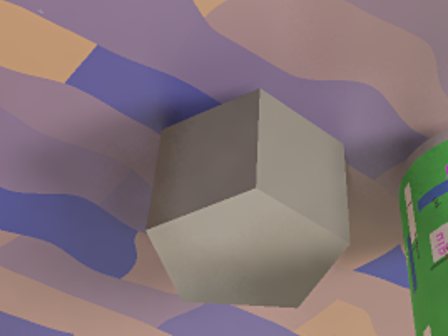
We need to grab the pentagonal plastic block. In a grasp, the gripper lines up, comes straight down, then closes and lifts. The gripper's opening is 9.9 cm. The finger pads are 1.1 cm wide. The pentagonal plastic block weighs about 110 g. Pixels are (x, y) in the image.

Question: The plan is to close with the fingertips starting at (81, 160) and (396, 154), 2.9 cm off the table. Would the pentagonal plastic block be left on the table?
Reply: Yes.
